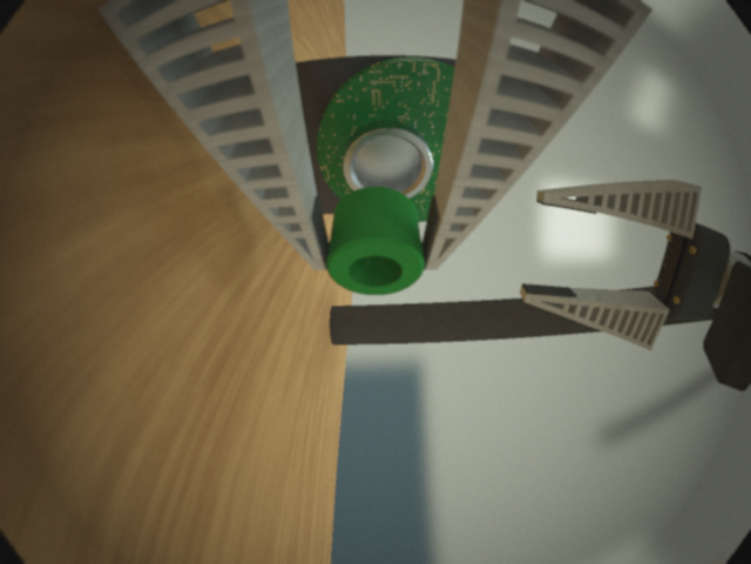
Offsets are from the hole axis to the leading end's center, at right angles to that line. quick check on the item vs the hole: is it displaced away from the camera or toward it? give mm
away from the camera, 1.5 mm
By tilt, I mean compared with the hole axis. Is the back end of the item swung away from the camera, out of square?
Yes
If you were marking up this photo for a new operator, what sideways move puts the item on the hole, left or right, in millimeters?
Right, 8.2 mm
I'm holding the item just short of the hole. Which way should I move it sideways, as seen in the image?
Right.
